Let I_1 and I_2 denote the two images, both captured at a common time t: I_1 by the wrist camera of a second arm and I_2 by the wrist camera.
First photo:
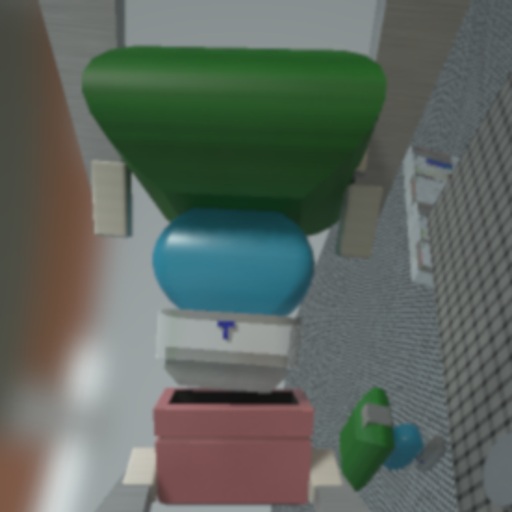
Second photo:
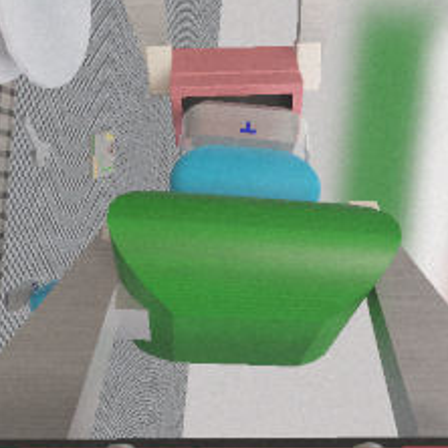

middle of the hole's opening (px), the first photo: (233,397)
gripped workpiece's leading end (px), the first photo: (226,388)
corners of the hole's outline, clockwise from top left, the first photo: (174,389), (293,390), (299,405), (167,404)
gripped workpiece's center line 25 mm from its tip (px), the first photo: (233,290)
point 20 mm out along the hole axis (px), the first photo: (234,321)
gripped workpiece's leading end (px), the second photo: (244,114)
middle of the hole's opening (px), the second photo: (237,116)
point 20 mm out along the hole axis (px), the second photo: (241,154)
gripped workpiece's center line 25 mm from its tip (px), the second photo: (244,179)
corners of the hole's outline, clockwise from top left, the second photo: (181,97), (293,93), (290,134), (185,138)
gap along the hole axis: 2.9 mm
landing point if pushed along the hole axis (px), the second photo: (244,110)
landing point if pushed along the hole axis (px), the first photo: (226,399)
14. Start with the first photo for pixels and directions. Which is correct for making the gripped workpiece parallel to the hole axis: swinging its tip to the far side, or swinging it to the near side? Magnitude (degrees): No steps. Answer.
12.6° to the far side
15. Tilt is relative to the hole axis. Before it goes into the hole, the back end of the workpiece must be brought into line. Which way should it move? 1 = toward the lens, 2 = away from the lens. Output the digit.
1
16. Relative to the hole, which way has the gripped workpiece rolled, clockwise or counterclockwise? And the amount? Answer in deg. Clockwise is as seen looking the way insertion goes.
6.4° clockwise
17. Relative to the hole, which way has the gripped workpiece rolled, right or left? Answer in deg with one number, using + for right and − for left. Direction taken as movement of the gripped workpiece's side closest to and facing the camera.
-6.4
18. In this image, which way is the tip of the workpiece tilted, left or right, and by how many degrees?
Left, 4.0 degrees
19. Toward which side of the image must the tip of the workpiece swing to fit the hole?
Right
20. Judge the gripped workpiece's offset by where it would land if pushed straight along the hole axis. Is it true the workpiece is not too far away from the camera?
Yes
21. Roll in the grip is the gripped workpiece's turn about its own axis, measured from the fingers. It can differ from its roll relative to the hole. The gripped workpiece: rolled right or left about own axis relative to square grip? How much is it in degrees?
6.4° left
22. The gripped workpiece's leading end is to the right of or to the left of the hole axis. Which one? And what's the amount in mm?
2.0 mm left
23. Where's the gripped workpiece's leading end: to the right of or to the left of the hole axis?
left
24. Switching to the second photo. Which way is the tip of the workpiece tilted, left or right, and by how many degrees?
Right, 4.9 degrees
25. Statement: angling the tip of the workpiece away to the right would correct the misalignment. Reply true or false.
false
